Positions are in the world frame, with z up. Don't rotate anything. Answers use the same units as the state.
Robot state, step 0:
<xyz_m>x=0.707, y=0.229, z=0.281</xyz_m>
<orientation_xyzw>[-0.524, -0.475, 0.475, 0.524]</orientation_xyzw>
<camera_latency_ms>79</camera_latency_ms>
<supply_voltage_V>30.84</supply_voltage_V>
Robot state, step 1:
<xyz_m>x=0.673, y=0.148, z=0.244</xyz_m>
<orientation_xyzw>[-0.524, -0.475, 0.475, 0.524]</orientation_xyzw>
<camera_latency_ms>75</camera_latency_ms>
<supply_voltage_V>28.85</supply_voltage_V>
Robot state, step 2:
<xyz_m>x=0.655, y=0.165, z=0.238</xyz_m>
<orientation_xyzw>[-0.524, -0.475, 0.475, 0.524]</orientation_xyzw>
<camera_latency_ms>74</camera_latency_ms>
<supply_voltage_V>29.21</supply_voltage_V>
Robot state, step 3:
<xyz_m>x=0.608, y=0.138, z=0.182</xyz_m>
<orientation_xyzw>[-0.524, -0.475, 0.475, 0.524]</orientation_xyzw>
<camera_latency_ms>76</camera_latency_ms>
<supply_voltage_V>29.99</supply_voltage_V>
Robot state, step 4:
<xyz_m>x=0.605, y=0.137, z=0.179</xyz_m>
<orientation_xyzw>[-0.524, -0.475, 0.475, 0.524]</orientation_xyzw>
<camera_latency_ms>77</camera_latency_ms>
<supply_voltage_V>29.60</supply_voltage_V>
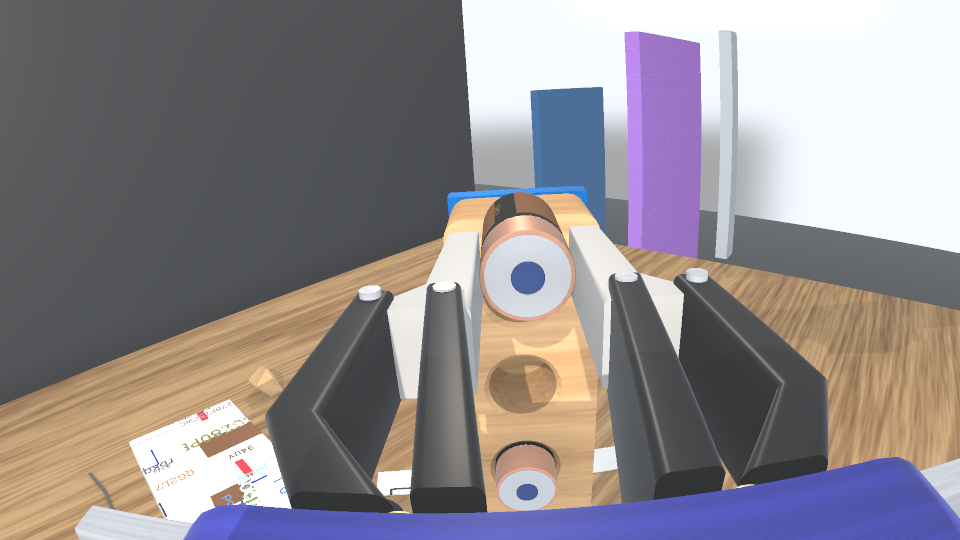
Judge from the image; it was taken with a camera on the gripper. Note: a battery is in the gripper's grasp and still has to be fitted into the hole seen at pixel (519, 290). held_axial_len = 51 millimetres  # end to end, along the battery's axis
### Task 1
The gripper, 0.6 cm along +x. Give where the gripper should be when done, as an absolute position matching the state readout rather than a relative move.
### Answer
x=0.611, y=0.137, z=0.179
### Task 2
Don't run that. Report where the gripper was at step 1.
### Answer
x=0.673, y=0.148, z=0.244
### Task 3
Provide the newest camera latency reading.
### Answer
77 ms
